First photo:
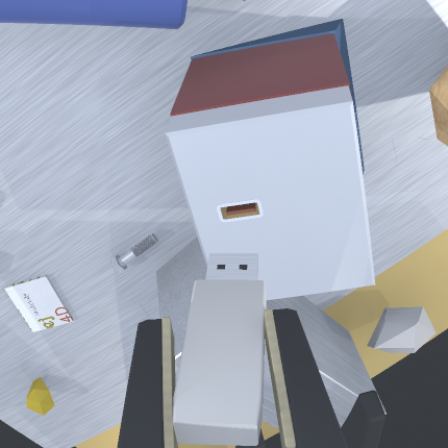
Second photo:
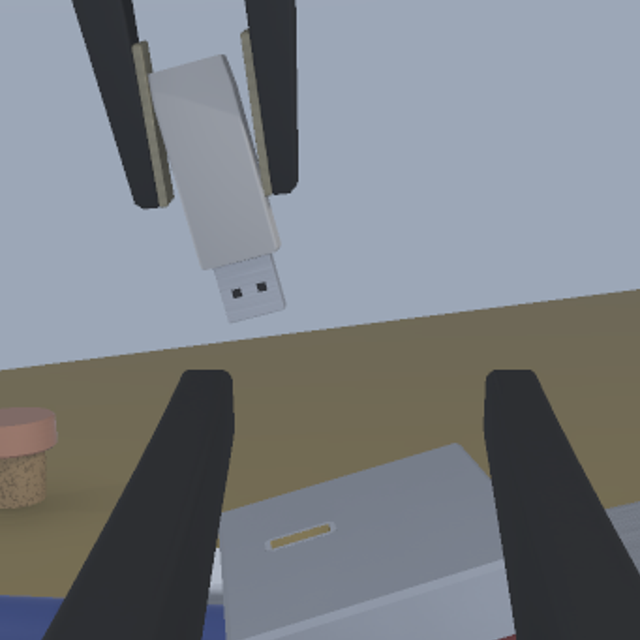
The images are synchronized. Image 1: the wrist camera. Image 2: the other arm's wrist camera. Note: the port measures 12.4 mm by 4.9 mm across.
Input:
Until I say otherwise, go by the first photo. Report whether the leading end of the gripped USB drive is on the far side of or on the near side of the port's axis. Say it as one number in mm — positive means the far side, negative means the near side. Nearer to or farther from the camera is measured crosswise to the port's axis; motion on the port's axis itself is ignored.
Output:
-15.4
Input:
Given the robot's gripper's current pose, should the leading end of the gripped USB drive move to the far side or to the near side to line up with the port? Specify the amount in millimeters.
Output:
15.4 mm to the far side
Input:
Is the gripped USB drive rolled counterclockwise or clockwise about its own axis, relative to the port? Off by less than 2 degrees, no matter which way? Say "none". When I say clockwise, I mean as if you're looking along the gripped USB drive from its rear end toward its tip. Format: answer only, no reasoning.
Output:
Clockwise
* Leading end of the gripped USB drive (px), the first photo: (234, 259)
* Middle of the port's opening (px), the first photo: (240, 211)
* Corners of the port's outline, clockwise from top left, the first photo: (219, 207), (257, 202), (260, 214), (223, 219)
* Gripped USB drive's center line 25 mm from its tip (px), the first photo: (226, 331)
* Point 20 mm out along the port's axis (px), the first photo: (236, 249)
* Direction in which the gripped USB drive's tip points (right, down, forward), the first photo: [0.04, -0.45, 0.89]
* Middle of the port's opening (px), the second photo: (300, 536)
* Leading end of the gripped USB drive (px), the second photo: (258, 314)
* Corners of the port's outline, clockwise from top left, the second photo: (270, 541), (328, 523), (331, 531), (271, 549)
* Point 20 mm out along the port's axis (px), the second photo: (273, 444)
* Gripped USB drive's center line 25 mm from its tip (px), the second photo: (224, 197)
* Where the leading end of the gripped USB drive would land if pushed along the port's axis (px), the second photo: (313, 508)
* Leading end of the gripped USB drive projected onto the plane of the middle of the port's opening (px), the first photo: (243, 170)
